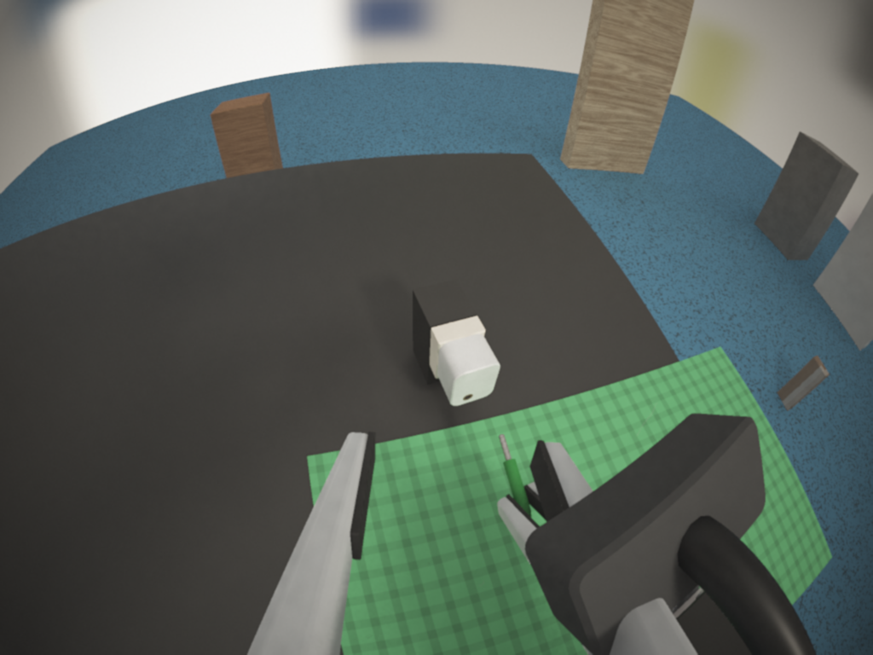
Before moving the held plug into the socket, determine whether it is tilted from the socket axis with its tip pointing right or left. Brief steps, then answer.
Tip at (501, 434)
30 mm back along its center line: (514, 479)
If it were straight, that would be at (521, 476)
The difference has a component of 7.7 px left
At about 1.67 px/mm, that's 7.7 / 1.67 = 4.6 mm
Its back end leans asin(4.6 / 30) = 9° that way, so its tip points right
Answer: Right
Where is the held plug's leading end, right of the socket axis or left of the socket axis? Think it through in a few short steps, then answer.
Tip at (501, 434), socket at (467, 397)
Gap along the axis ≈ 35.4 mm
Pushed straight in, it lands at (478, 389)
Its miss has a component of 12.7 px right
Scale that way ≈ 1.49 px/mm
Offset = 12.7 / 1.49 = 8.5 mm
Answer: Right
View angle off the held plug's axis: 73°
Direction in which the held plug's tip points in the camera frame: [-0.21, -0.79, 0.58]
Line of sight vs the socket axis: 65°
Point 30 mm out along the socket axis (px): (486, 435)
